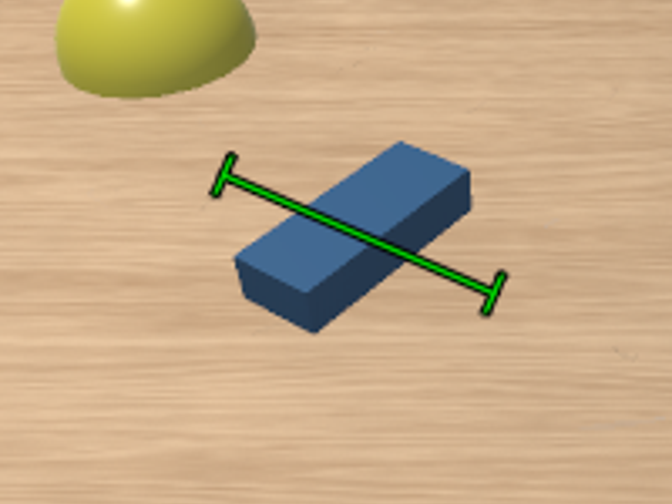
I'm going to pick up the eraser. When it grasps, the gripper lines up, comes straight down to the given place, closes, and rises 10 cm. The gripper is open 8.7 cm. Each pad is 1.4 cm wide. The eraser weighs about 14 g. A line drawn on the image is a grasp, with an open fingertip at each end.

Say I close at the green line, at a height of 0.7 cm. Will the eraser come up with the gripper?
Yes.
